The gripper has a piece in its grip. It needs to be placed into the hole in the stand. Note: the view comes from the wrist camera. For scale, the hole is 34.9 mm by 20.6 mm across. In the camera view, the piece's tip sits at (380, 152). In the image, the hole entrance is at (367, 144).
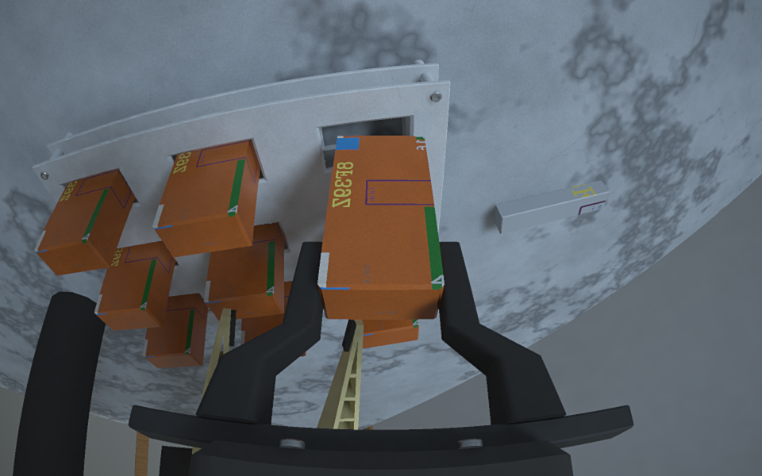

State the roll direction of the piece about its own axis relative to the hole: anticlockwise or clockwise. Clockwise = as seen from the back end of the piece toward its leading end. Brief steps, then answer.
Across its leading end, its midline runs from (341, 153) to (420, 153)
Matched to the hole, that would run from (342, 154) to (420, 151)
So it's rolled about 3° clockwise
Final answer: Clockwise
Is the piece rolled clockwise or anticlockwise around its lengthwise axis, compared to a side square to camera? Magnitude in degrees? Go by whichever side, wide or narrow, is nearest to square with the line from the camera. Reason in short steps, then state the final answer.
Across its leading end, its midline runs from (341, 153) to (420, 153)
Square to the camera, that would run from (341, 153) to (420, 153)
So it's rolled about 0°
Final answer: 0 degrees
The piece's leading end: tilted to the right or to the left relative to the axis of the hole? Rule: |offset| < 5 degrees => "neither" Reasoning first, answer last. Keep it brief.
Leading end at (380, 152)
50 mm back along its center line: (380, 257)
If it were straight, that would be at (406, 256)
The difference has a component of 25.3 px to the left
At about 3.48 px/mm, that's 25.3 / 3.48 = 7.3 mm
Its back end leans asin(7.3 / 50) = 8° that way, so its leading end points to the right
Final answer: Right
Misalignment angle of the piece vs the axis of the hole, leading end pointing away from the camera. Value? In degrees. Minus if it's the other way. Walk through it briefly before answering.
Leading end at (380, 152)
50 mm back along its center line: (380, 257)
If it were straight, that would be at (406, 256)
The difference has a component of 3.2 px nearer to the camera
At about 2.09 px/mm, that's 3.2 / 2.09 = 1.5 mm
Its back end leans asin(1.5 / 50) = 2° that way, so its leading end points further from the camera
Final answer: +2
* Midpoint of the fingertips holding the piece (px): (380, 253)
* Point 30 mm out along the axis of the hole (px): (378, 196)
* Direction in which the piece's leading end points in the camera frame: [0.00, -0.75, 0.66]
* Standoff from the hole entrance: 7.4 mm
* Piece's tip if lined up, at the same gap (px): (369, 155)
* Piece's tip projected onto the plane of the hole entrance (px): (378, 141)
